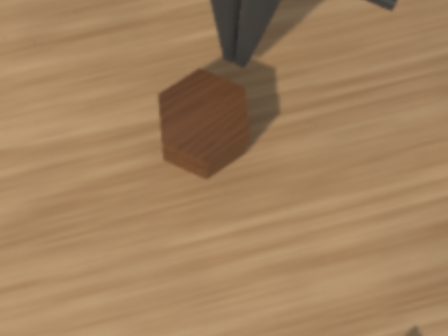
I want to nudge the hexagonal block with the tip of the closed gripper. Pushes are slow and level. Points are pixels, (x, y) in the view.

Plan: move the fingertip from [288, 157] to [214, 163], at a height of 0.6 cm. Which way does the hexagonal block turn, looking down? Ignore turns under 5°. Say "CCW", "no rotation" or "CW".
CW

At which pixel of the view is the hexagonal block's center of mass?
[203, 124]

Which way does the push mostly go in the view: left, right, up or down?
left
